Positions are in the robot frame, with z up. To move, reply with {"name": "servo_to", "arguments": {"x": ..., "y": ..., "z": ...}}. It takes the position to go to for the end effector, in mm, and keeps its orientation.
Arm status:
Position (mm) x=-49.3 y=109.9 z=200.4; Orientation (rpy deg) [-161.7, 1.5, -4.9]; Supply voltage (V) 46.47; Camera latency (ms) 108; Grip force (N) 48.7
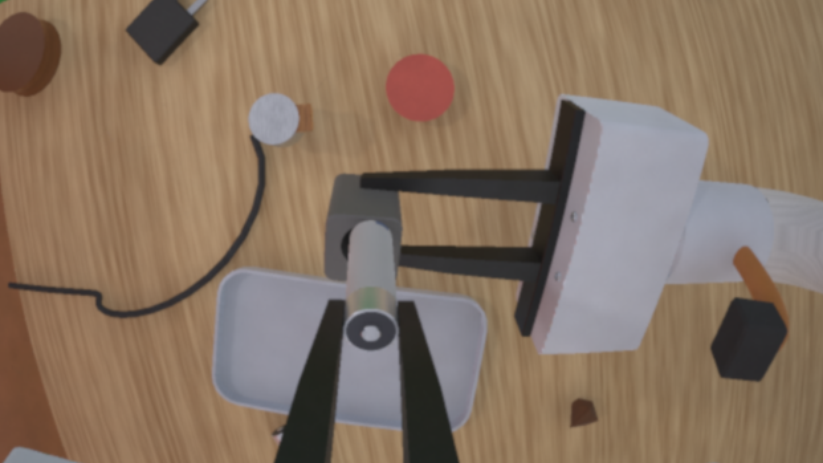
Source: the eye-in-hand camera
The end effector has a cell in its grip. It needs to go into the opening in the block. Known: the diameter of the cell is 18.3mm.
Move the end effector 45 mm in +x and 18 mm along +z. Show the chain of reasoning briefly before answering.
Now at x=-49.3 y=109.9 z=200.4
Move by x=45.0 y=0.0 z=18.0
x: -49.3 + 45.0 = -4.3
y: 109.9 + 0.0 = 109.9
z: 200.4 + 18.0 = 218.4
=> {"name": "servo_to", "arguments": {"x": -4.3, "y": 109.9, "z": 218.4}}
